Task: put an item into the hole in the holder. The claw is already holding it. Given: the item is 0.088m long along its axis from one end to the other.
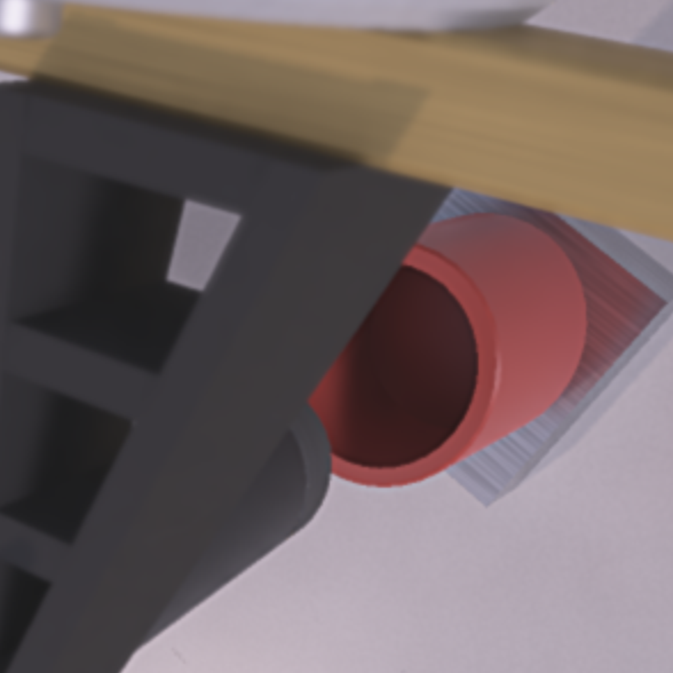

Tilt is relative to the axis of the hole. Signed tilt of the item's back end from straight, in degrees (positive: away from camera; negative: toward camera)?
-7.3°
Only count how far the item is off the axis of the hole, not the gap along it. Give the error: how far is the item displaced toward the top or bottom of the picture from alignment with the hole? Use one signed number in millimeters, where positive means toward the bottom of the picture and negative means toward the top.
+4 mm
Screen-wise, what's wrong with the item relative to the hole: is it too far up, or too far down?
It's too far down on the screen.
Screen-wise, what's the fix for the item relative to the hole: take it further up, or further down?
Take it further up on the screen.
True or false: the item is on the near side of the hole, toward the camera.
False
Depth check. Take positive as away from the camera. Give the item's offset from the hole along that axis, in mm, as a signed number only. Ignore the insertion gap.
+3
